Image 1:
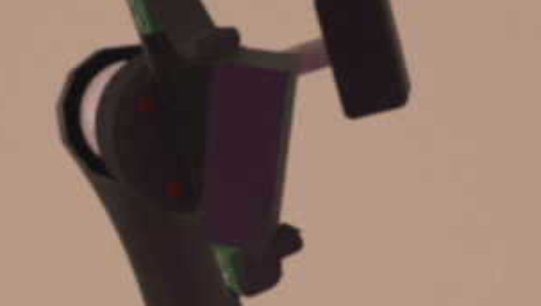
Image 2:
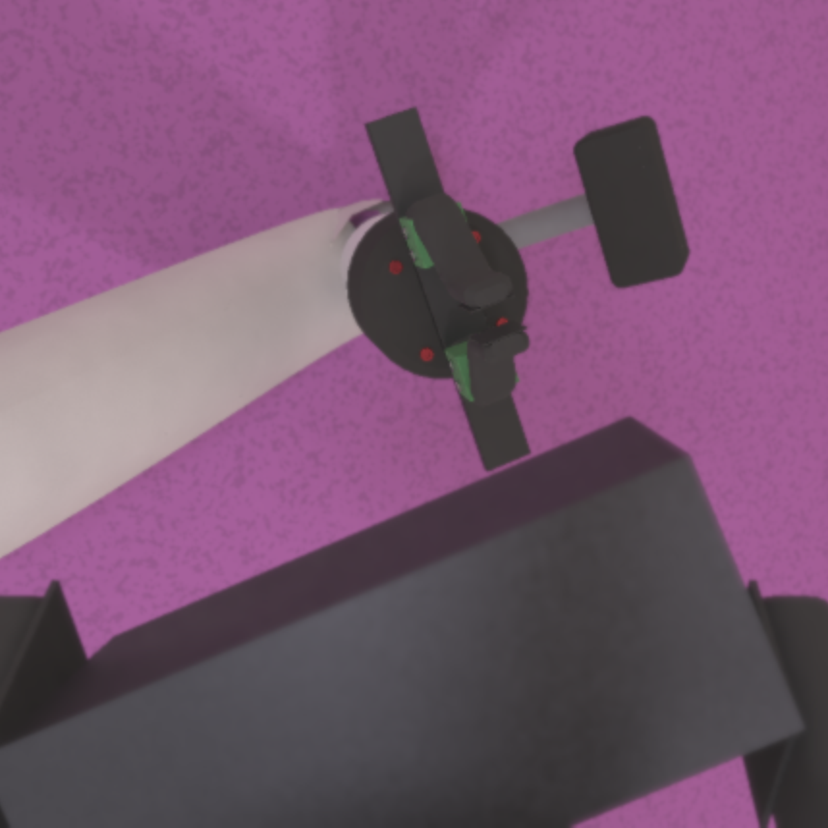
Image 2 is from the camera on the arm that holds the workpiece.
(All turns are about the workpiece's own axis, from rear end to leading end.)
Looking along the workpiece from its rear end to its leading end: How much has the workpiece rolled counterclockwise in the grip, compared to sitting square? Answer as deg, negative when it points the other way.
23.3
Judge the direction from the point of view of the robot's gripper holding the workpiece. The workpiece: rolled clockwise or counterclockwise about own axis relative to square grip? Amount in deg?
Counterclockwise, 23.3°
